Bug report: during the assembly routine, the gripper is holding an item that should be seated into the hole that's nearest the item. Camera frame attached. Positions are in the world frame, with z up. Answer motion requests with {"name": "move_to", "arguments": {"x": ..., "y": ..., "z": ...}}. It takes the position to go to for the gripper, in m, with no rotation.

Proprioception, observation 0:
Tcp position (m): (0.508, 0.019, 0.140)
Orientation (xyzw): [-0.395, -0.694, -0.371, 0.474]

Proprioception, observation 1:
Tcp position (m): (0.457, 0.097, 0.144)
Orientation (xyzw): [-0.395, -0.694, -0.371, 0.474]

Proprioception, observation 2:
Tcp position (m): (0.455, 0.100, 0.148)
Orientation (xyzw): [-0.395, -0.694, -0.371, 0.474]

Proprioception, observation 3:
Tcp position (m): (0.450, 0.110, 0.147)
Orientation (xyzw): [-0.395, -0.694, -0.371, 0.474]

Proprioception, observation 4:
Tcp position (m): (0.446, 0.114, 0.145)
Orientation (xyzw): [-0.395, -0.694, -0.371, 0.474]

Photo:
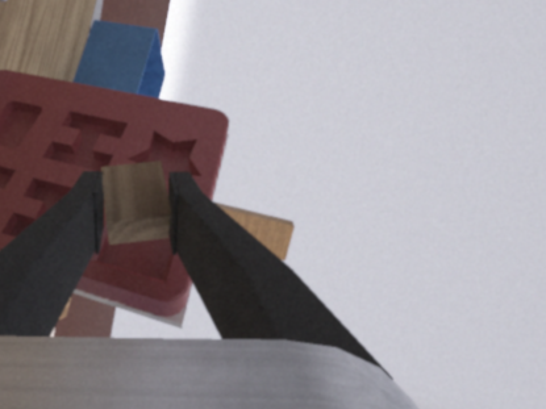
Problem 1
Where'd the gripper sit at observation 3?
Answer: (0.450, 0.110, 0.147)
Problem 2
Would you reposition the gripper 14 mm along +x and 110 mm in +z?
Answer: {"name": "move_to", "arguments": {"x": 0.460, "y": 0.114, "z": 0.255}}
